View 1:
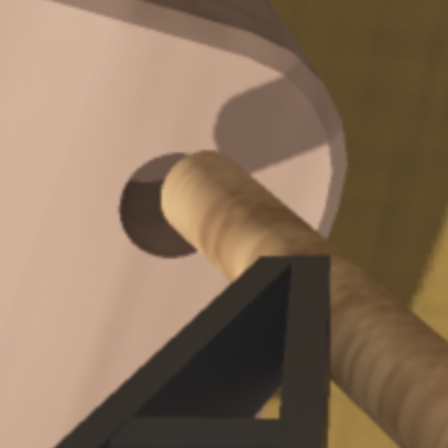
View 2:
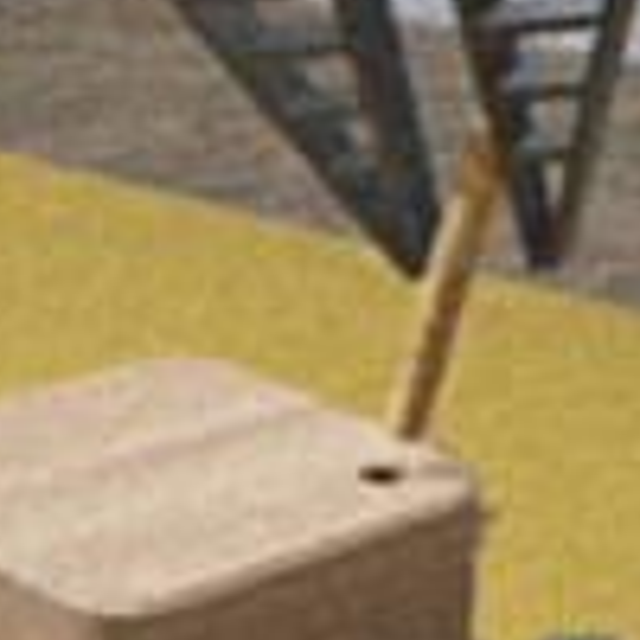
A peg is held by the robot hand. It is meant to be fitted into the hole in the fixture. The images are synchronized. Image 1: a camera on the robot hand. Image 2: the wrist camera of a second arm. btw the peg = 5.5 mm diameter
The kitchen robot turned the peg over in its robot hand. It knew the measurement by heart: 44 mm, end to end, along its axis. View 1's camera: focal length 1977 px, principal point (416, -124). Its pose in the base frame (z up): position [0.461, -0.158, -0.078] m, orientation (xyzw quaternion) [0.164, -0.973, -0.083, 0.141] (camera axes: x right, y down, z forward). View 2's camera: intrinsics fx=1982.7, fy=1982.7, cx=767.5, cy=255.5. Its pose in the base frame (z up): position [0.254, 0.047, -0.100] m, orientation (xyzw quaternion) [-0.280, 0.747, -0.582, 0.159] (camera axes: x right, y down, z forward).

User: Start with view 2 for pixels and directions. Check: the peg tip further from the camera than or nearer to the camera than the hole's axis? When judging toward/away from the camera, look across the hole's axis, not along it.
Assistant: further
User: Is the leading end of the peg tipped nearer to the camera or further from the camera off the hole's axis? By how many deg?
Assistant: further, 8°
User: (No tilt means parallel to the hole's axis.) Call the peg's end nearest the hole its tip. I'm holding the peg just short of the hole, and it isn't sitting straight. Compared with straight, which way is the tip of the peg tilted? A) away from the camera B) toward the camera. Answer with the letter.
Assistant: A
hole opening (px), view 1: (174, 205)
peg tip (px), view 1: (201, 191)
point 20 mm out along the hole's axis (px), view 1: (221, 336)
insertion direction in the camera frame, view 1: [-0.25, -0.21, 0.95]
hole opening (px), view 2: (385, 474)
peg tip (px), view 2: (404, 432)
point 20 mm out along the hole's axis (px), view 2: (390, 327)
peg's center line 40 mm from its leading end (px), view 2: (485, 153)
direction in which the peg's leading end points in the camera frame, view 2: [-0.31, 0.88, 0.35]
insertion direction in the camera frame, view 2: [-0.09, 0.96, 0.27]
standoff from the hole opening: 5.1 mm
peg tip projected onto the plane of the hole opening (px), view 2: (402, 468)
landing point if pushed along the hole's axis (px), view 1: (190, 164)
